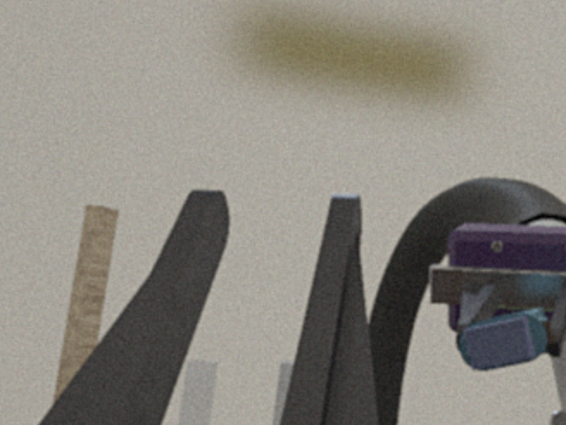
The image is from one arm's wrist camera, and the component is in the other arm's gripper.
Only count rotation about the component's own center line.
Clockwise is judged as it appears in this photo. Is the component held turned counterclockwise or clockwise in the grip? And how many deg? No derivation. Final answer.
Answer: 15 degrees counterclockwise
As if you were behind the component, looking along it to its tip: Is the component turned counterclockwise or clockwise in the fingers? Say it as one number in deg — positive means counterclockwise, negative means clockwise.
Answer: -15
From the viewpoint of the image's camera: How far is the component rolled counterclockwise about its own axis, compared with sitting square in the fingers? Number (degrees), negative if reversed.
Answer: 15
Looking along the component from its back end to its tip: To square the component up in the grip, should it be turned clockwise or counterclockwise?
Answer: Counterclockwise
